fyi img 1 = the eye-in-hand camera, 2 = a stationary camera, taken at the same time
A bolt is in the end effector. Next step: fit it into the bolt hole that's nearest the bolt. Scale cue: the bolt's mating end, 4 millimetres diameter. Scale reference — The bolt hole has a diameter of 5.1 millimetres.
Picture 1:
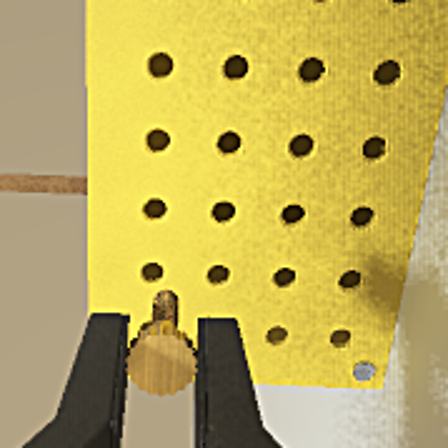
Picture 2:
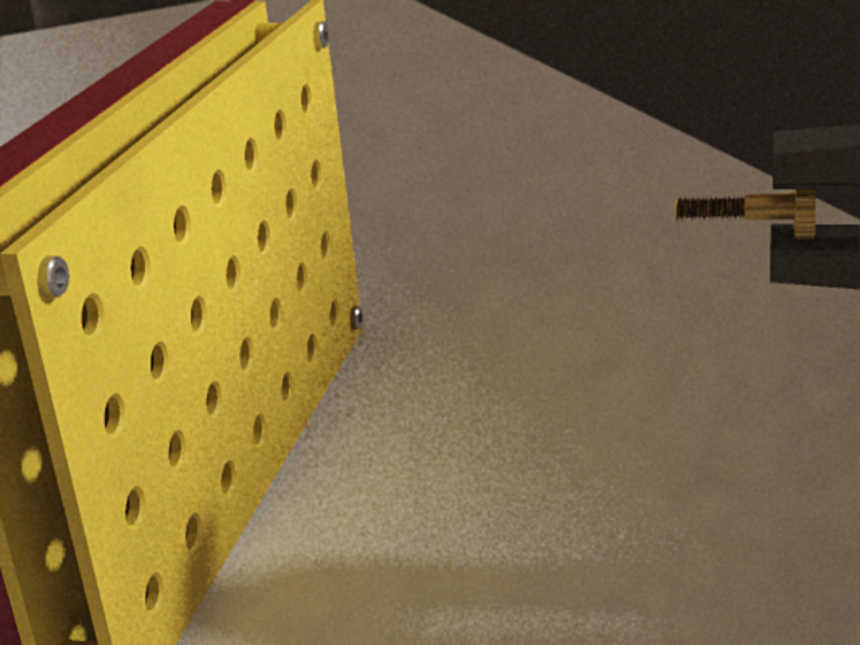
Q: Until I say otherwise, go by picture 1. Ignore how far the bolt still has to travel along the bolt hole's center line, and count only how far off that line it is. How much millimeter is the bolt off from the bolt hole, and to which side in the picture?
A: 3 mm to the right

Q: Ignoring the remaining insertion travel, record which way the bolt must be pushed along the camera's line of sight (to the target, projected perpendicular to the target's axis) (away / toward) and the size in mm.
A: Away, 1 mm

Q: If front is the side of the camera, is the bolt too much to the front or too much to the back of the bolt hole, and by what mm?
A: Too much to the front, 1 mm.

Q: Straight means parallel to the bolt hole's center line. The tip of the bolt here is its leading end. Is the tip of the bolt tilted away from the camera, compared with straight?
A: Yes

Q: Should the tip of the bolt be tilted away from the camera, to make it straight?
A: No
